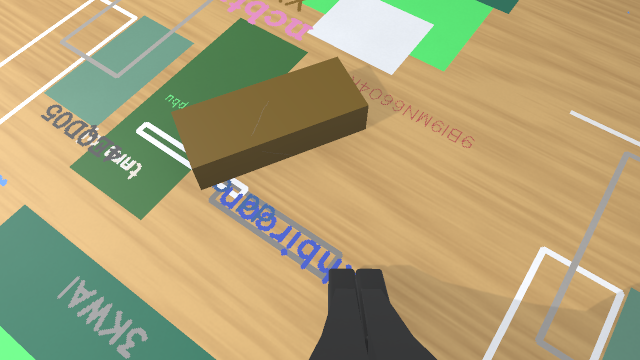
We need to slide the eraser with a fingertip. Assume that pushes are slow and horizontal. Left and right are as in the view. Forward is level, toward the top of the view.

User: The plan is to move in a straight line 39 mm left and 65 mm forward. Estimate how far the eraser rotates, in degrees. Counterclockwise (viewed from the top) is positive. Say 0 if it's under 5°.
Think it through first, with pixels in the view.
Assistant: The push goes from [354, 288] to [230, 100].
In the view, it goes mostly up.
The center of mass is at [271, 120].
The push's line passes left of the center of mass.
Pushing up, left of the center of mass, turns it clockwise.
Answer: -45

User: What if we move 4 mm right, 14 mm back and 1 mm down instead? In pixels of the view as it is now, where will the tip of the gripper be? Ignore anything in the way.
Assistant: [372, 344]

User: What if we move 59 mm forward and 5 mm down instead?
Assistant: [347, 123]
